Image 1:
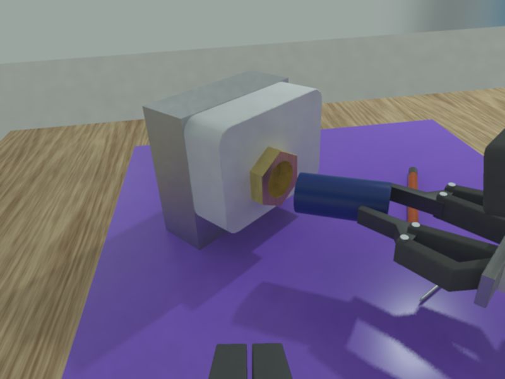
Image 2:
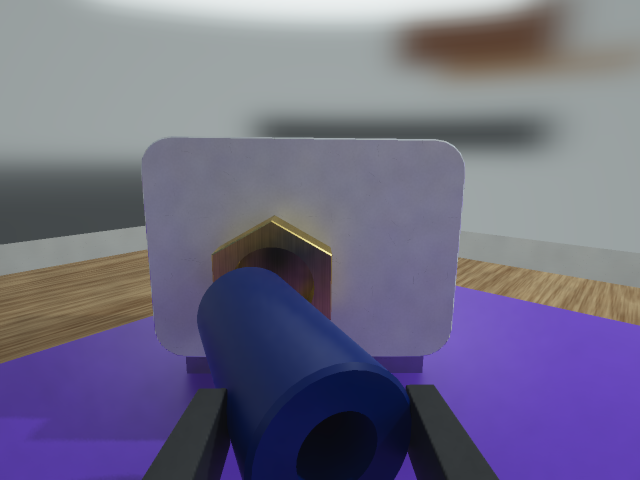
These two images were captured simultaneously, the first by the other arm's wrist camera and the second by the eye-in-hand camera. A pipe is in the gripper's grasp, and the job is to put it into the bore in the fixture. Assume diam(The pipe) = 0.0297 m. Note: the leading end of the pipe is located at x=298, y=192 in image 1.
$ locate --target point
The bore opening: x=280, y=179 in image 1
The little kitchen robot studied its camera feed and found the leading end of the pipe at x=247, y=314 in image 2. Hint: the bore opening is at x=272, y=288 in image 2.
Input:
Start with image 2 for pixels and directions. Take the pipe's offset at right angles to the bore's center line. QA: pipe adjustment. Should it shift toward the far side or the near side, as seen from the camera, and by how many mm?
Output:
Near side, 2.7 mm
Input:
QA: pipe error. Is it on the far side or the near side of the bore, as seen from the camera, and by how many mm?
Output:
Far side, 2.7 mm
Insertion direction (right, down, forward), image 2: [-0.02, -0.21, 0.98]
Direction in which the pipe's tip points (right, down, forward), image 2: [-0.40, -0.18, 0.90]
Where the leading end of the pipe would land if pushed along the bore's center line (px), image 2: x=257, y=290
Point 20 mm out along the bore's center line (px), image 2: x=266, y=309
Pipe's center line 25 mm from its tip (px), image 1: x=333, y=196
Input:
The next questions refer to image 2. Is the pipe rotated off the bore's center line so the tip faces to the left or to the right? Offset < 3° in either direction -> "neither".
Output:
Left
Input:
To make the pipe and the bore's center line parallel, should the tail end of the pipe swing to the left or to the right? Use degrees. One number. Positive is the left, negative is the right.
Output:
20
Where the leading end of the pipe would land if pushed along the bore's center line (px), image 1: x=276, y=183
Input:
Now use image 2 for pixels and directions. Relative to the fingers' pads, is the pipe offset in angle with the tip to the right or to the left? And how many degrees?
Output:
22° left
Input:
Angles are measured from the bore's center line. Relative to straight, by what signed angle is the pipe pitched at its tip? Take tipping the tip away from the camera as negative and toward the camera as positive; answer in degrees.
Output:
-9°
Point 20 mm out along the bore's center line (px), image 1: x=302, y=187
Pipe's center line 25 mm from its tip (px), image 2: x=271, y=349
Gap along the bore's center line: 21.1 mm
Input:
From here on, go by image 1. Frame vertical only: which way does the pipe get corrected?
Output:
Toward the top
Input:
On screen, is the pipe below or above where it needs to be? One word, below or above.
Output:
below
